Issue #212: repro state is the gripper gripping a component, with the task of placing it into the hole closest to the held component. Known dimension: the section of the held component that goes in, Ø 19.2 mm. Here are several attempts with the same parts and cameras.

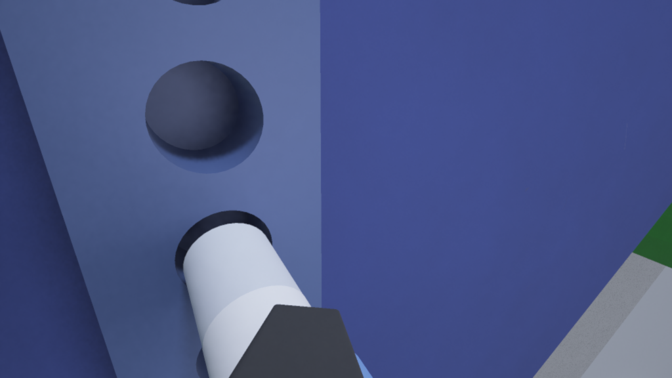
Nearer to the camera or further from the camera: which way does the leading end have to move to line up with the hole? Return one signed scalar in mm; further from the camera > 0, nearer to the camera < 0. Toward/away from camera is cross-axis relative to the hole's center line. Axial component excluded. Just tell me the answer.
-0.4

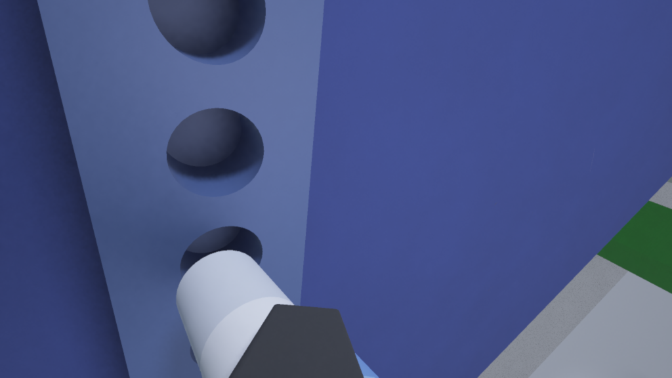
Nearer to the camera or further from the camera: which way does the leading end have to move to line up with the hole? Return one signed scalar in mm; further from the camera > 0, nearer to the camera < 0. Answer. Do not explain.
3.9

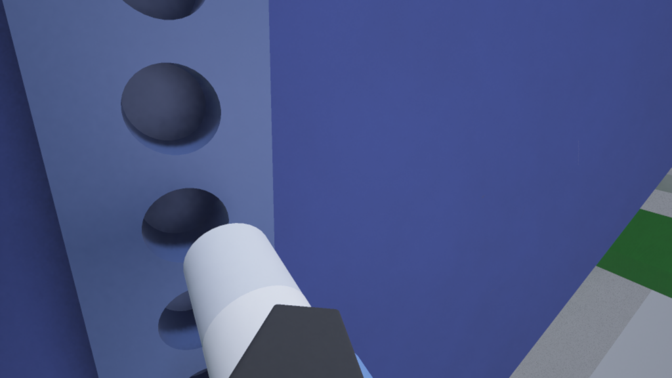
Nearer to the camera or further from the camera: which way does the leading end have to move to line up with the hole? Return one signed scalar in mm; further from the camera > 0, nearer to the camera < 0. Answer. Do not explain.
-1.4

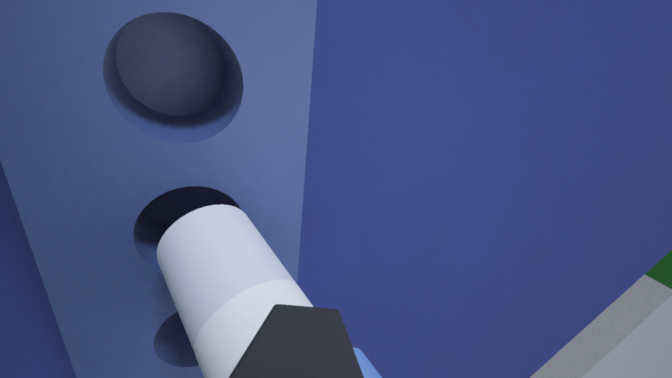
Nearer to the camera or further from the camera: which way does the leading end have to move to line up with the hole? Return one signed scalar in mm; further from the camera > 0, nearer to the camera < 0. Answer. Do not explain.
-0.6

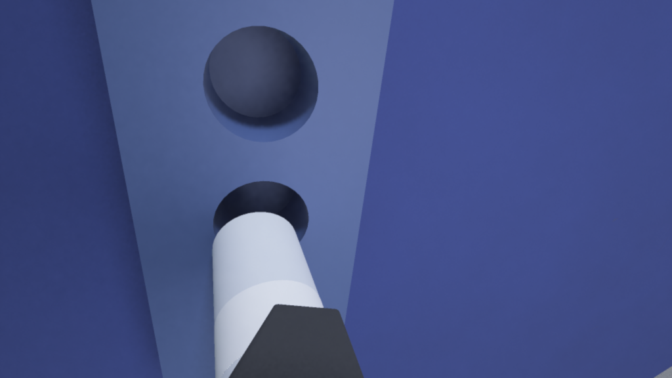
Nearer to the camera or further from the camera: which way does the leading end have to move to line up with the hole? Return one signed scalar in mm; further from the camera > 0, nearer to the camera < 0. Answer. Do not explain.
-4.6

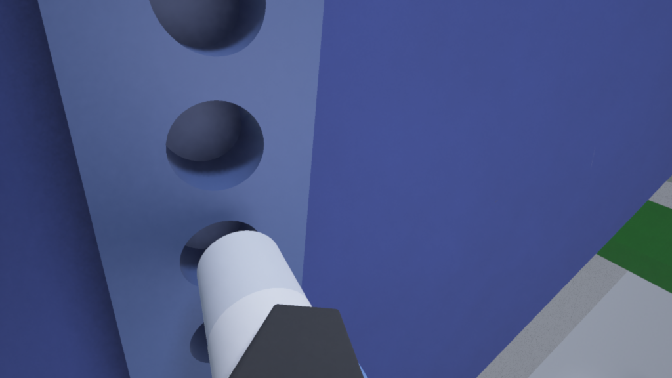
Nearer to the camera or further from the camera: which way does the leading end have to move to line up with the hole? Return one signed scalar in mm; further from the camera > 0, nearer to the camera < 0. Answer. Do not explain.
5.4

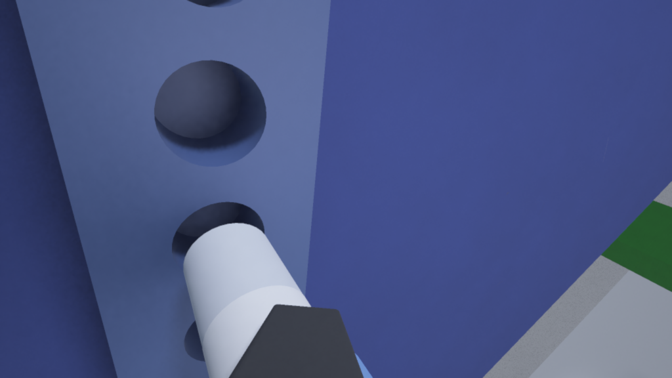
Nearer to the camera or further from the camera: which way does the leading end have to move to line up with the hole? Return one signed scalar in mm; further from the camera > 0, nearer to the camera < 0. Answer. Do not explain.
0.0

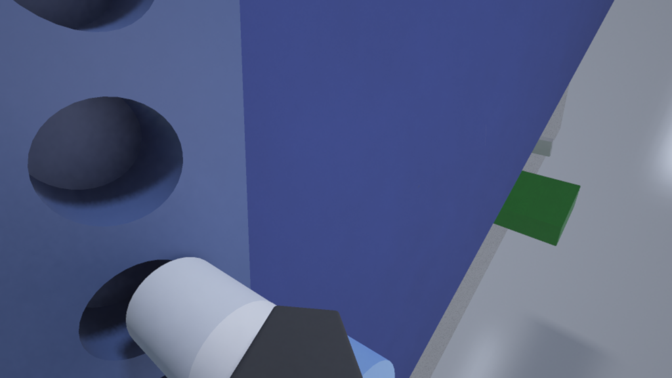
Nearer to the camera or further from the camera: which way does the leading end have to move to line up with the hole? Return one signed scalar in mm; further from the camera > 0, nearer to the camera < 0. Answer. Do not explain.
-1.4
